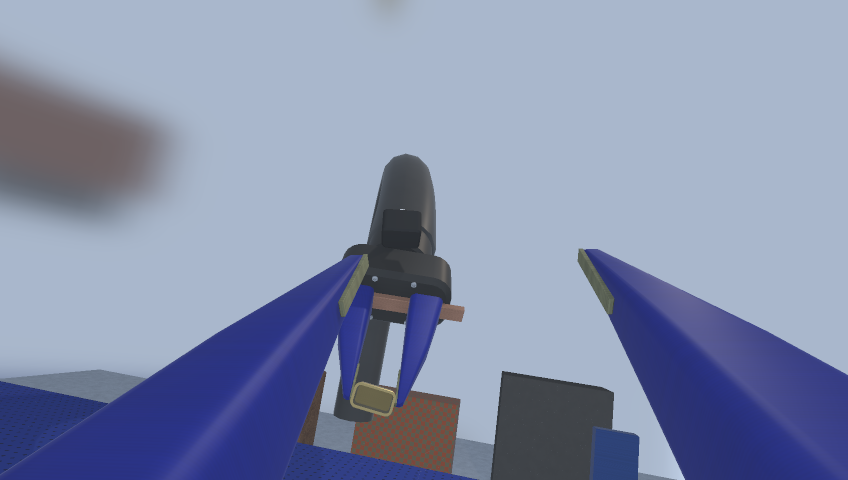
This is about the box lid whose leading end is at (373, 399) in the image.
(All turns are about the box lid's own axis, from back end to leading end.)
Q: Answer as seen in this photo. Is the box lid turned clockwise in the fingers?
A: yes

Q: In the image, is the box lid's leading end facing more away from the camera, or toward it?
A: toward

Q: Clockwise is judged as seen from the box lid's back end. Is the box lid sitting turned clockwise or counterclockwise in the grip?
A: counterclockwise
